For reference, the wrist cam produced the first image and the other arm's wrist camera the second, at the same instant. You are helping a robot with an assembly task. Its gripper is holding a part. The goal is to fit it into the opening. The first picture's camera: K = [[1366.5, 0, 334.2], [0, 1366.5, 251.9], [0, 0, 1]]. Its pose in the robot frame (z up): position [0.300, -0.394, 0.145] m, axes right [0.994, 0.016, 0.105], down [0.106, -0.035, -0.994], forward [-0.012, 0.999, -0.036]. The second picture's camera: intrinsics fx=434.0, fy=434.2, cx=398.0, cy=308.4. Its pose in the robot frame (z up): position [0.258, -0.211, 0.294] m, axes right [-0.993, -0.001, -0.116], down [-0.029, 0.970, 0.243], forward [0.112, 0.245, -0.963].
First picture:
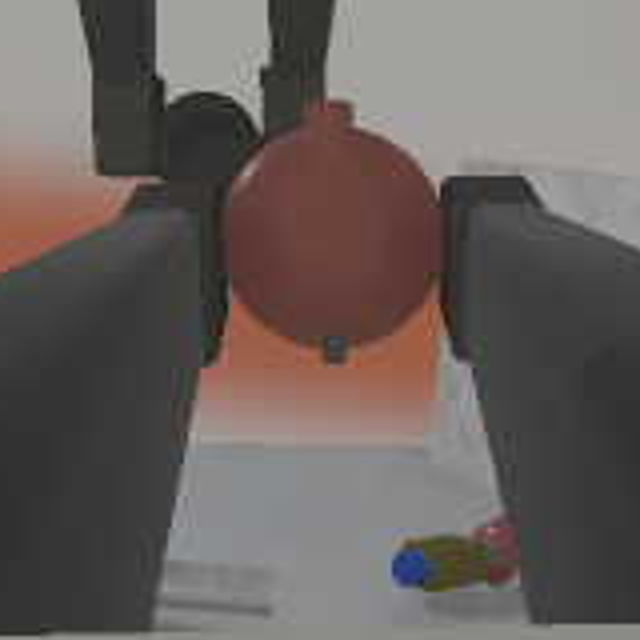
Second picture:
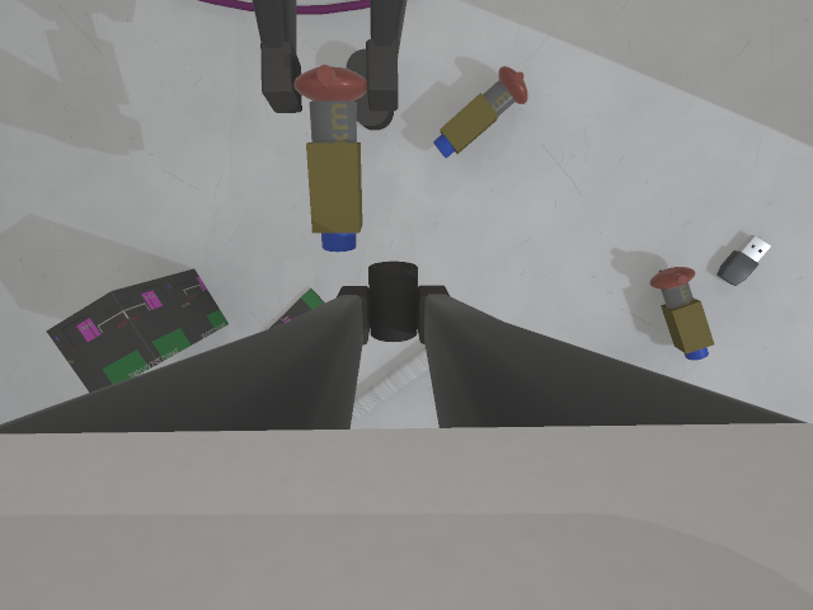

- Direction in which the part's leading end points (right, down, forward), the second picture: [-0.01, 0.93, 0.37]
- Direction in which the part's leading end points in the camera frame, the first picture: [0.02, 0.10, 0.99]
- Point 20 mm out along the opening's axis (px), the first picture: (188, 129)
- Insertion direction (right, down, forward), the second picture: [0.01, 0.95, 0.31]

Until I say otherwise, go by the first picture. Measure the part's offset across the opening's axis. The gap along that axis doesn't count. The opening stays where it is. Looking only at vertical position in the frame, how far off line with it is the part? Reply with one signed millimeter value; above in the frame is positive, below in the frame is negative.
-20 mm

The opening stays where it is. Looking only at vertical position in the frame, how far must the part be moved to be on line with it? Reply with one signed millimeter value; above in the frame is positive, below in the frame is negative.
+20 mm
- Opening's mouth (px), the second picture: (393, 266)
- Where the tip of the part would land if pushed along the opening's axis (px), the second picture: (339, 255)
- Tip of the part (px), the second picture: (339, 247)
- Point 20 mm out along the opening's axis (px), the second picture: (392, 204)
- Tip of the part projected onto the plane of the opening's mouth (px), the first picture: (341, 278)

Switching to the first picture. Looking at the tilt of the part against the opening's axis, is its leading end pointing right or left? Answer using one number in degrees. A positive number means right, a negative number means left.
1
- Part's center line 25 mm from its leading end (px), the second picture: (336, 178)
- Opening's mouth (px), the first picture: (204, 145)
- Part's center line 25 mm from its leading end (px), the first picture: (337, 262)
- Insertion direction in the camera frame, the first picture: [0.01, 0.03, 1.00]

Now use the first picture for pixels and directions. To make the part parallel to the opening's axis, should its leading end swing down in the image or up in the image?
Up

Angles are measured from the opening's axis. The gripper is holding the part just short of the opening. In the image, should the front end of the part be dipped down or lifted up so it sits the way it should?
up
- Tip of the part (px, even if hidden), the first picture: (340, 277)
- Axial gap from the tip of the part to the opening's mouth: 3 mm
